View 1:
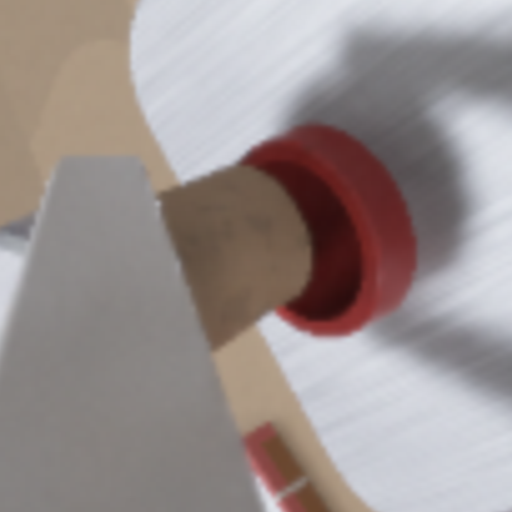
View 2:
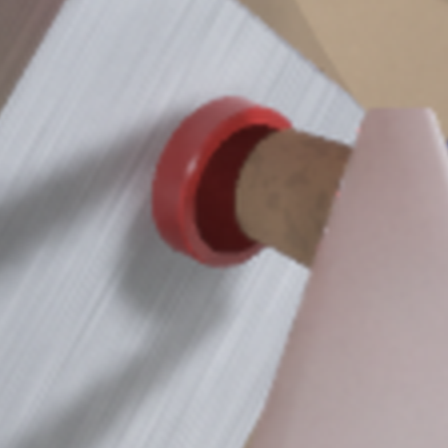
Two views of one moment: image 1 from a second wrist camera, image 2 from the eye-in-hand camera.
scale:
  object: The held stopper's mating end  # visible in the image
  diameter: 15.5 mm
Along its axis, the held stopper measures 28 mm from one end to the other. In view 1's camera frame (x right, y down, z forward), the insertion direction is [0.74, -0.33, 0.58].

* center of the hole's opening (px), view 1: (298, 241)
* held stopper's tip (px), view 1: (254, 234)
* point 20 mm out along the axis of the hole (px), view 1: (139, 319)
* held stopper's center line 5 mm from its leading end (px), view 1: (217, 254)
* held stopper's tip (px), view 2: (280, 185)
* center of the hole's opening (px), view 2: (245, 189)
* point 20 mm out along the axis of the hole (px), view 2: (373, 245)
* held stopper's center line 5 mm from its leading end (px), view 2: (310, 198)
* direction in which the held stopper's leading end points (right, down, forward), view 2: [-0.75, -0.27, 0.60]
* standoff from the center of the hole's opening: 2 mm
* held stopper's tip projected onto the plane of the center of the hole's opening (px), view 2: (267, 180)
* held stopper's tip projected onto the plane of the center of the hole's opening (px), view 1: (271, 226)
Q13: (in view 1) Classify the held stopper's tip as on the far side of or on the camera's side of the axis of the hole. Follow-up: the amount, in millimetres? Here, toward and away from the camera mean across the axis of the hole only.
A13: 3 mm to the far side
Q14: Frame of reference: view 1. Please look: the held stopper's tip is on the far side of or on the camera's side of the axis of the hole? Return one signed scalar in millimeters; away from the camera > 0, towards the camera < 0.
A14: +3
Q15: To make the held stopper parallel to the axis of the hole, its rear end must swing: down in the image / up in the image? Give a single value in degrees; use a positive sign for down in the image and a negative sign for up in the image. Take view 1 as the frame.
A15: -2.3
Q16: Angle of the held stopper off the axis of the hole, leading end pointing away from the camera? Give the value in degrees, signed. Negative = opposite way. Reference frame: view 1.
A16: +0.2
